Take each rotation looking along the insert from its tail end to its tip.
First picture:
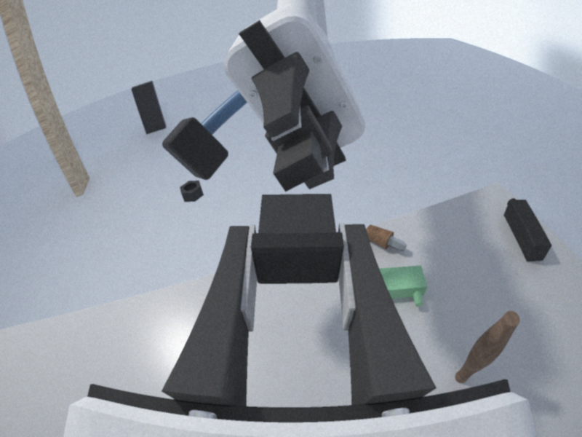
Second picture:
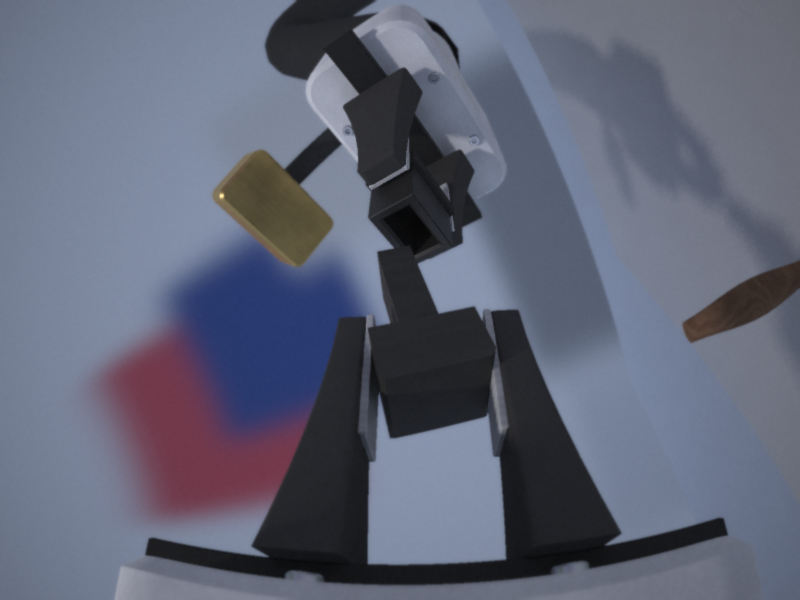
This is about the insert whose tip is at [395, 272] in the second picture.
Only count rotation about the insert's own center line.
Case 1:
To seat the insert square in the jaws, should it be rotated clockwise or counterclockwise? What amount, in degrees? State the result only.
Counterclockwise, 0.1°
